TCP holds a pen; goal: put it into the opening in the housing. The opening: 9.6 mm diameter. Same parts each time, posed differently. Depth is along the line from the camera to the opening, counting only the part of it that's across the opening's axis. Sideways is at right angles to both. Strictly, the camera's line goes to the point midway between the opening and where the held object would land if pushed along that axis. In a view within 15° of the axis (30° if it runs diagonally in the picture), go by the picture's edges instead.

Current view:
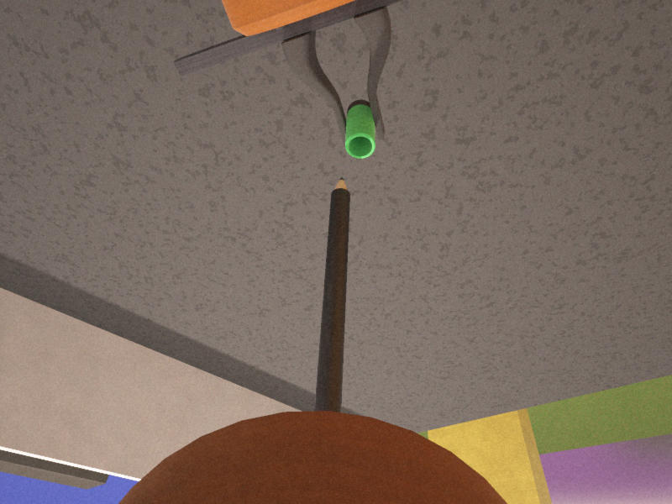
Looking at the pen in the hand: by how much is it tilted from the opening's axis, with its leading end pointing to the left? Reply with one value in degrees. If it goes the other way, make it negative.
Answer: 0
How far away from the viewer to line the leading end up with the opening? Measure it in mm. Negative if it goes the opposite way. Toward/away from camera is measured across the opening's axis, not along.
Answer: -16.0
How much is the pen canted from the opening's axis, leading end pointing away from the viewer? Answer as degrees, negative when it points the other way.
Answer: -6
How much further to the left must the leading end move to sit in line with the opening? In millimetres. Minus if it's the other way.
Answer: -7.2
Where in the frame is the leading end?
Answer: [341, 177]
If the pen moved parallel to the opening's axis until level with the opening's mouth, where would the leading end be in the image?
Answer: [341, 177]
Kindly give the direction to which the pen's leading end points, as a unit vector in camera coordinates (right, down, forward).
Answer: [0.05, -0.83, 0.55]

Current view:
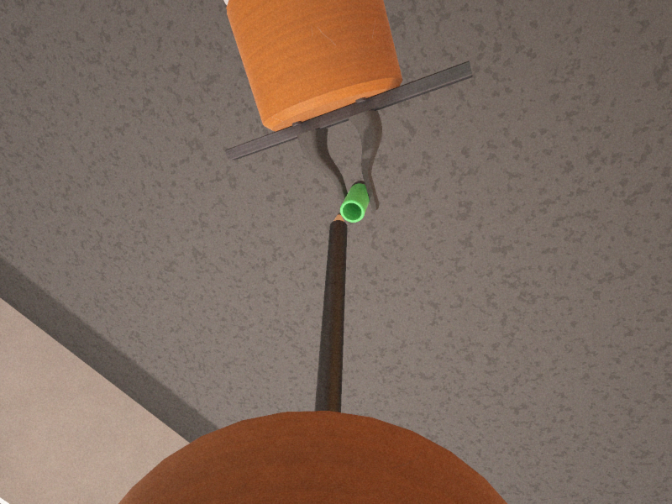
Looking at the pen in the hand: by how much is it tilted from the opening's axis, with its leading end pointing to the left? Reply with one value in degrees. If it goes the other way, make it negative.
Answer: 15
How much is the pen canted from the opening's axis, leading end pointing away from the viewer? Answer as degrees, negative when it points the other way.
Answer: -7
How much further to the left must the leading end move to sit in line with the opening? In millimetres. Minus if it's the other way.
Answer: -5.1
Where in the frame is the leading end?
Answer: [339, 213]
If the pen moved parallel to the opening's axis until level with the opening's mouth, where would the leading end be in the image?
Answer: [342, 207]
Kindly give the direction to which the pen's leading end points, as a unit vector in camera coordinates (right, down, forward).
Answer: [0.04, -0.70, 0.71]

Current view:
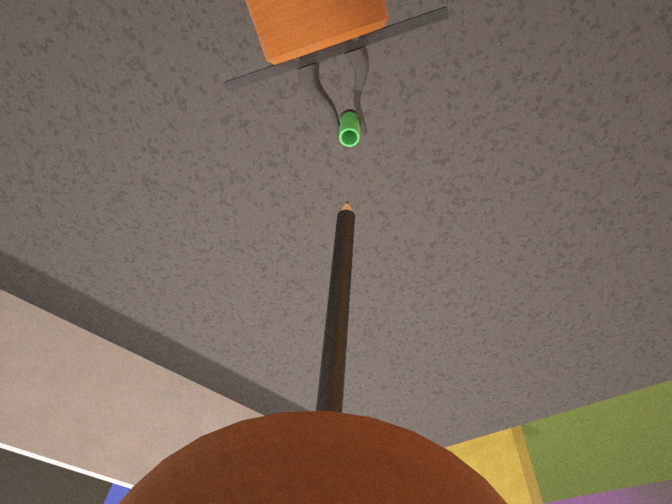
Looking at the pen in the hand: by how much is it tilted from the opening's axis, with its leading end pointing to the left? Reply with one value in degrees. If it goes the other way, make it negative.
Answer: -2
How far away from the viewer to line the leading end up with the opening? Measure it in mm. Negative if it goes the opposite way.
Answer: 3.0
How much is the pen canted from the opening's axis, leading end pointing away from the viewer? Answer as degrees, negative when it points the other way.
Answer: -4
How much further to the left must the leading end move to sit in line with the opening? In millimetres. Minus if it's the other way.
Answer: 0.3
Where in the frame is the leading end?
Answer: [347, 201]
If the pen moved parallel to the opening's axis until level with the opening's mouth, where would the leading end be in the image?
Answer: [349, 133]
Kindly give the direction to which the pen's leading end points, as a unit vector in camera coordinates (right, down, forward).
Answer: [0.08, -0.75, 0.66]

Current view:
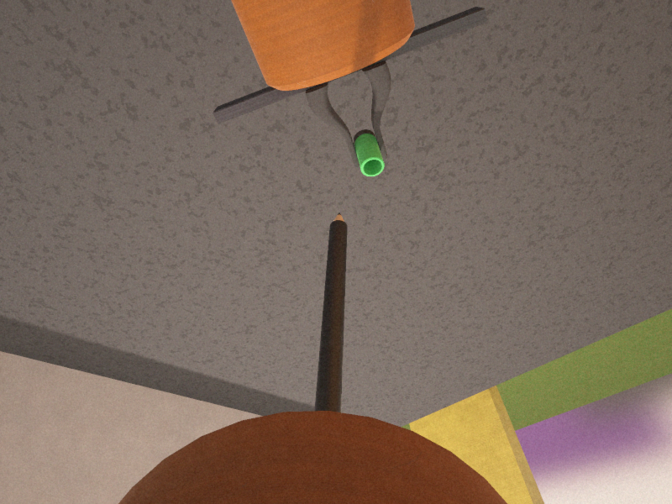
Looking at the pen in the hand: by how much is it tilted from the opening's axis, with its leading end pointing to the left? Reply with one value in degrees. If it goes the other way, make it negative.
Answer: -8
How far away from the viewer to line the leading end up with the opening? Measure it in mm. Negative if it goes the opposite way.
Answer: -3.6
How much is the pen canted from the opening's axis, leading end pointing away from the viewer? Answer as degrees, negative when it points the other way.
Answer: 7
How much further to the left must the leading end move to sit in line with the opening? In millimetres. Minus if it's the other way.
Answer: -21.0
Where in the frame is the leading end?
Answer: [339, 213]
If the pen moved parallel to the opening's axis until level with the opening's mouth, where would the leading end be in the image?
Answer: [333, 183]
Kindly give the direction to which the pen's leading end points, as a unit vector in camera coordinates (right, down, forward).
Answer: [0.04, -0.70, 0.71]

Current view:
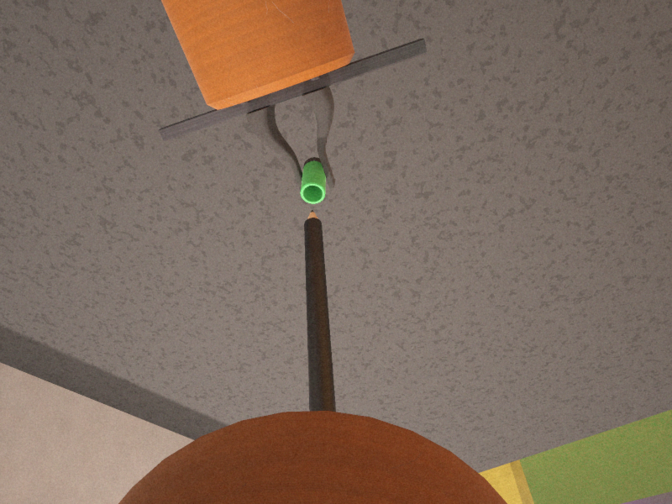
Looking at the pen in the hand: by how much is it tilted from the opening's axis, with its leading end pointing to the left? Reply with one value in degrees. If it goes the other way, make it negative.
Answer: 5
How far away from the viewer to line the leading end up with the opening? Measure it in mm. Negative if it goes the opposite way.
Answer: -3.6
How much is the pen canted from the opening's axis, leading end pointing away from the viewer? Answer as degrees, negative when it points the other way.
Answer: -3
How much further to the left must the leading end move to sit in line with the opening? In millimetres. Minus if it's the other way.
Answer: 0.3
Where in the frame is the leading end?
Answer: [312, 210]
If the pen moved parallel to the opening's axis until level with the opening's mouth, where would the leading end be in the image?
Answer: [313, 200]
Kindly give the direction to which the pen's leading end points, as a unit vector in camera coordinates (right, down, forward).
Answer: [-0.08, -0.71, 0.70]

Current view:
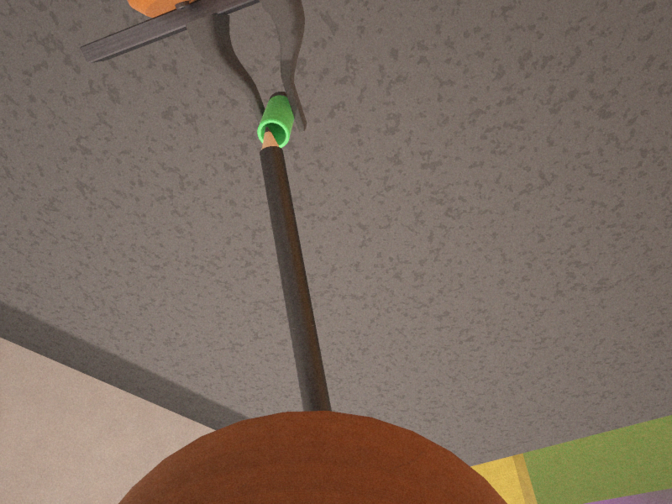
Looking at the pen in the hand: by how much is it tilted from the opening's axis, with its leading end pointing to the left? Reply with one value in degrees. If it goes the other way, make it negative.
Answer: 25
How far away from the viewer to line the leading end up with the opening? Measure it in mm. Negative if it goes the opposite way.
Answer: 6.0
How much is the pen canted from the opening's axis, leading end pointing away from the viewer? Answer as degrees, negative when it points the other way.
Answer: -24
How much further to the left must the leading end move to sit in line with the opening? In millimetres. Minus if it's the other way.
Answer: -3.0
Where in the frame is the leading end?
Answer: [266, 127]
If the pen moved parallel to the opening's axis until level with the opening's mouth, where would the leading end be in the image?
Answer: [270, 117]
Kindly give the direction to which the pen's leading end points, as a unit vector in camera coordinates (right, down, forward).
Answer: [-0.20, -0.95, 0.25]

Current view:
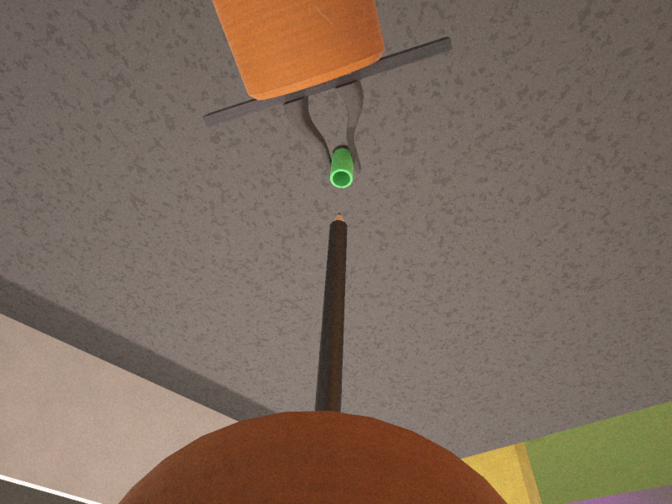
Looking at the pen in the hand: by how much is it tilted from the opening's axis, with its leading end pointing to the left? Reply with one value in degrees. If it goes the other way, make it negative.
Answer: 0
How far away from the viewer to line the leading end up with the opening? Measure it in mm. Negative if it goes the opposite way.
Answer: 0.0
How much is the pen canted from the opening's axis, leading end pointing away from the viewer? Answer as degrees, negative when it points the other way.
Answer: 0
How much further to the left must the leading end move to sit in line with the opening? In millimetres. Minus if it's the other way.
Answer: 0.0
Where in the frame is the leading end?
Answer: [339, 213]
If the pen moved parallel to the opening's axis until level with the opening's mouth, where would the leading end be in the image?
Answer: [341, 178]
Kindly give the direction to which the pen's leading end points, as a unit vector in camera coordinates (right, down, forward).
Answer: [0.04, -0.70, 0.71]

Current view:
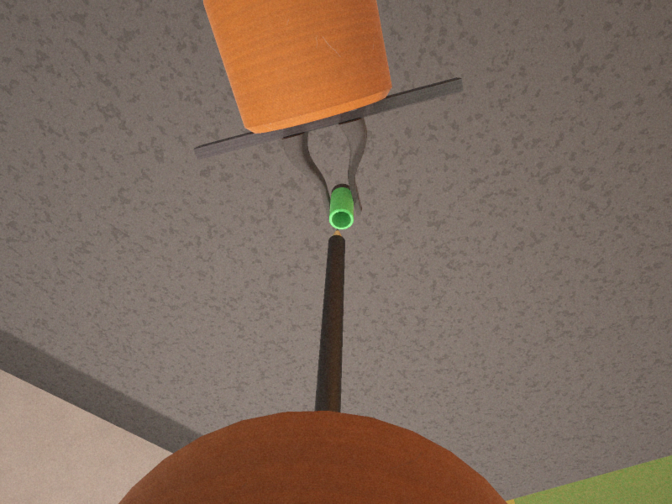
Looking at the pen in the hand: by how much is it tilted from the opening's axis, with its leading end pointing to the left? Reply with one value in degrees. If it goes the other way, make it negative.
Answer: 0
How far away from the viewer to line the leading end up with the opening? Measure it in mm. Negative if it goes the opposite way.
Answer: -5.0
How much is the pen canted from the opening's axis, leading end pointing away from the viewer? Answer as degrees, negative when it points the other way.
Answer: 0
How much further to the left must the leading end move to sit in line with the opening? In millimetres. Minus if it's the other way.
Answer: -1.6
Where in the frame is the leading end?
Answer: [337, 229]
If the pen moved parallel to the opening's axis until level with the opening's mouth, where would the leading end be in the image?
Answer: [337, 227]
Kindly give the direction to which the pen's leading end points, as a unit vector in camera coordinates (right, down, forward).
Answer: [0.04, -0.63, 0.78]
